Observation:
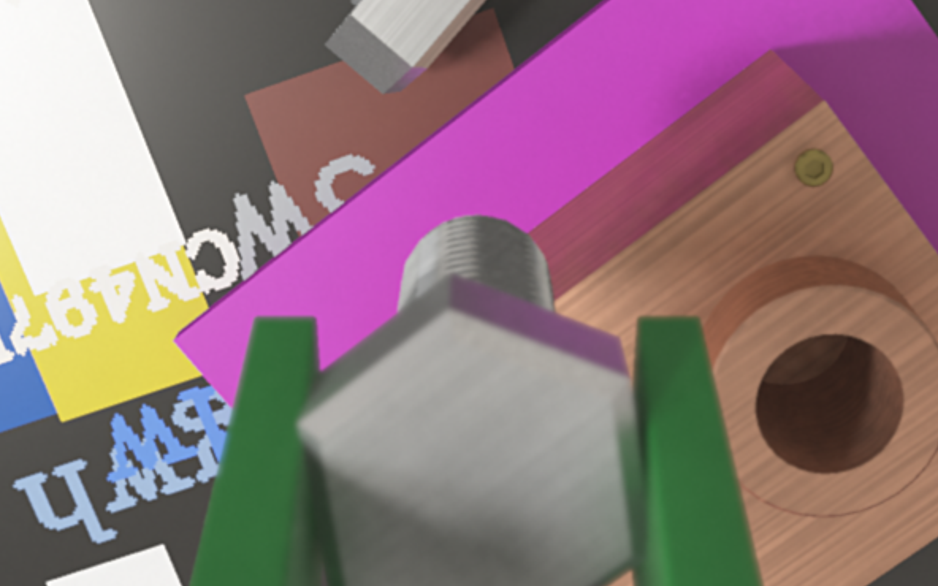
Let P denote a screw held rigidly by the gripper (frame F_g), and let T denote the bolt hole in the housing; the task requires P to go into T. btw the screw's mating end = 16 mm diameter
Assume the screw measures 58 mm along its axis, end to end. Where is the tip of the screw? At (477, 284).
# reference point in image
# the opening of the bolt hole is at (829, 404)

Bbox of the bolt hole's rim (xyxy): [755, 333, 903, 474]
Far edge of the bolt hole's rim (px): (846, 471)
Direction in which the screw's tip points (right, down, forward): [0.00, -0.30, 0.96]
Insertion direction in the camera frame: [0.02, -0.28, 0.96]
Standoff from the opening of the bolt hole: 0.84 cm
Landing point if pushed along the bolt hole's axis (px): (478, 264)
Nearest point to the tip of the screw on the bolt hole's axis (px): (842, 430)
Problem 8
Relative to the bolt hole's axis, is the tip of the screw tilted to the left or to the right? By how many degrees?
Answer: Left, 1°
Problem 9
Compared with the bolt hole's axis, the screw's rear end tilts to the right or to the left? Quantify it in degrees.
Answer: Right, 1°
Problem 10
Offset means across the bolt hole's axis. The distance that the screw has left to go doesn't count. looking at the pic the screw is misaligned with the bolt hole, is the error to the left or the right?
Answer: to the left
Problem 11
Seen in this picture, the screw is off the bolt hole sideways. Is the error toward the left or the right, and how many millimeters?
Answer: Toward the left, 33.2 mm
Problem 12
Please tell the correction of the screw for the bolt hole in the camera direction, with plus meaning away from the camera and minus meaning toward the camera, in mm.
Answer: +26.5 mm
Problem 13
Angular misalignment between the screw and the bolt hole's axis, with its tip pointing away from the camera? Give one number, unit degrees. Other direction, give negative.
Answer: -1
